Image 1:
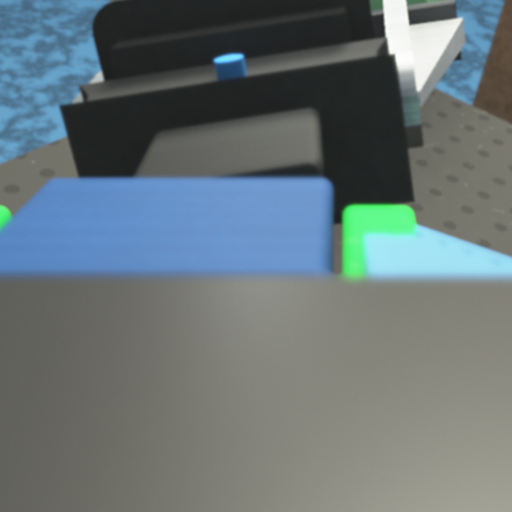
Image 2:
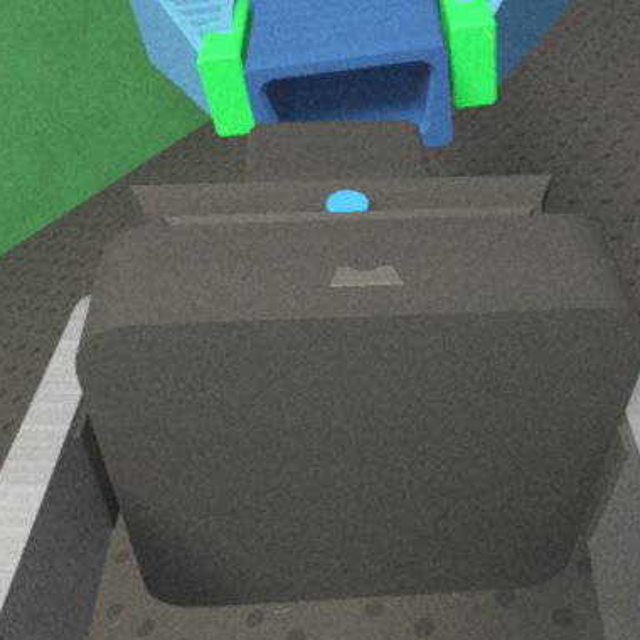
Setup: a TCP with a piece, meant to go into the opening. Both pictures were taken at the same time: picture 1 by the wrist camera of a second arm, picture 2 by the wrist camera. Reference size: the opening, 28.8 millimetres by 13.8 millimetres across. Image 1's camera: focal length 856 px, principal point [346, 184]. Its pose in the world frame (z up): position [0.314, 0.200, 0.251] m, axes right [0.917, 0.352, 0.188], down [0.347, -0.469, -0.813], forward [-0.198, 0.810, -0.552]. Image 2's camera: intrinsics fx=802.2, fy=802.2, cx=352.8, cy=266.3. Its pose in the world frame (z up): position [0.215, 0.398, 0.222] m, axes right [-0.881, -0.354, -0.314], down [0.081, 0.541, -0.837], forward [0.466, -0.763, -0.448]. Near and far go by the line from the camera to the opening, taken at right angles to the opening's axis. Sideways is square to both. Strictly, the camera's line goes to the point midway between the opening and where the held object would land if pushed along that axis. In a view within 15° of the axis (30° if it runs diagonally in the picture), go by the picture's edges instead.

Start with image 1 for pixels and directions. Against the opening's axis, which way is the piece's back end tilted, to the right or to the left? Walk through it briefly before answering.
Leading end at [230, 216]
50 mm back along its center line: [250, 115]
If it were straight, that would be at [263, 121]
The difference has a component of 14.5 px to the left
At about 5.23 px/mm, that's 14.5 / 5.23 = 2.8 mm
Its back end leans asin(2.8 / 50) = 3° that way, so its leading end points to the right
Answer: left
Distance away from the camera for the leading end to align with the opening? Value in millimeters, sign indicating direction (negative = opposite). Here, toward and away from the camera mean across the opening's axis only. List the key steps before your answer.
Image 1: leading end at [230, 216], opening at [193, 253]
Image 2: leading end at [334, 152], opening at [351, 109]
Let g be the gap along the axis, d the offset away from image 1's camera, and s the offset to the right in image 1
s ≈ 2.8 mm
In image 1 it looks 6.6 mm out along the axis: 0.44 g - 0.9 d + 0.03 s = 6.6
In image 2 it looks 6.9 mm out along the axis: 0.53 g + 0.75 d + 0.4 s = 6.9
Solving: g = 12.5 mm, d = -1.1 mm
Answer: 1.1
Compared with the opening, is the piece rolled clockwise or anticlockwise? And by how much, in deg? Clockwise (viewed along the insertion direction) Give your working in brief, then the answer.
Across its leading end, its midline runs from [138, 230] to [322, 201]
Matched to the opening, that would run from [136, 217] to [323, 214]
So it's rolled about 8° clockwise
Answer: 8° clockwise
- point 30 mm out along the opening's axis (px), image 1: [225, 175]
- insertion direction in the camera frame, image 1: [0.00, 0.33, -0.94]
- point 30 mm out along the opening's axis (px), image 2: [354, 218]
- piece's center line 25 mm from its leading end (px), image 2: [342, 250]
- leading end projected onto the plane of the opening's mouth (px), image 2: [334, 111]
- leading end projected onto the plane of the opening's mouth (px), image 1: [217, 253]
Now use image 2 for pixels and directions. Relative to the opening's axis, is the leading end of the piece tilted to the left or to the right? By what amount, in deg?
3° left
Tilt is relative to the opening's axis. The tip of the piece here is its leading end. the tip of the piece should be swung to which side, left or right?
right
